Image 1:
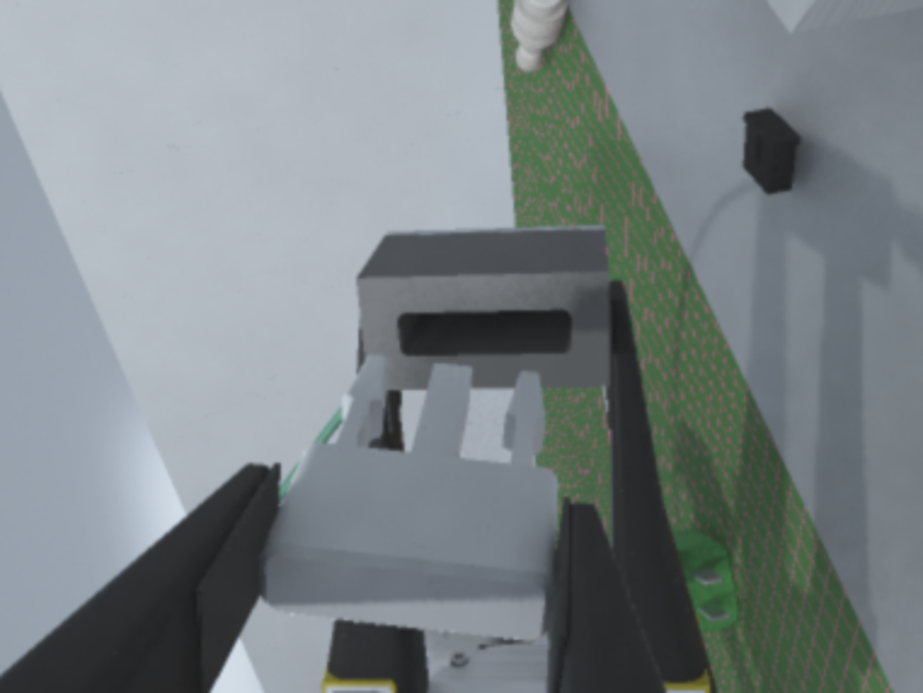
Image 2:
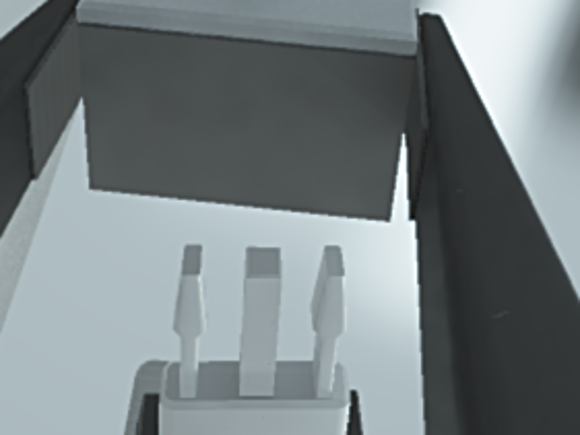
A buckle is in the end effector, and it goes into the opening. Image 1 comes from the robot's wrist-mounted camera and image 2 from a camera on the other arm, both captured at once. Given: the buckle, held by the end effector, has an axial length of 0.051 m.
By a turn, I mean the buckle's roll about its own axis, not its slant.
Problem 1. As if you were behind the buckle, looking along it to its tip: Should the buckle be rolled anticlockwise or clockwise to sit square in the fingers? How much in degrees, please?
anticlockwise, 0.1°
